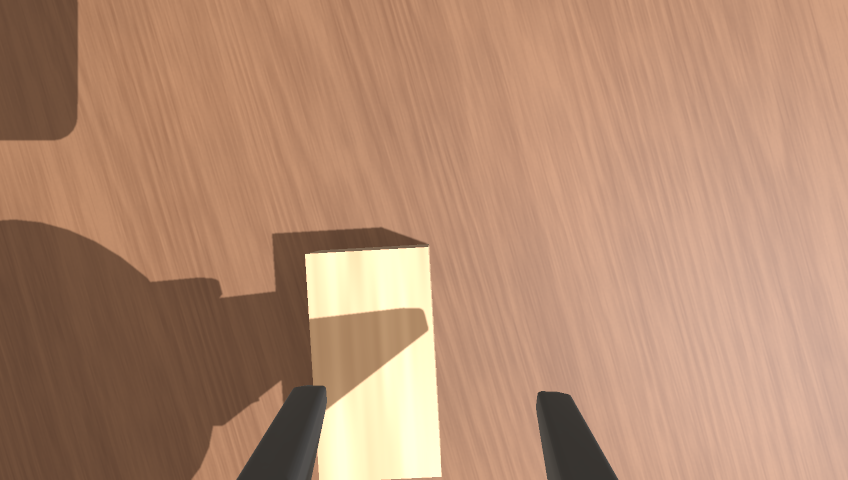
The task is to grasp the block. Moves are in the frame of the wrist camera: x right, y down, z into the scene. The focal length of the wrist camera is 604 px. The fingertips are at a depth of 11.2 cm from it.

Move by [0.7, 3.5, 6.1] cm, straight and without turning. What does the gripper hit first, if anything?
The block

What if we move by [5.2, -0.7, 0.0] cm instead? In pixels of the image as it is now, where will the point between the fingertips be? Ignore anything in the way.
[711, 361]

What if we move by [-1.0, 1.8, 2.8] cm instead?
[385, 445]
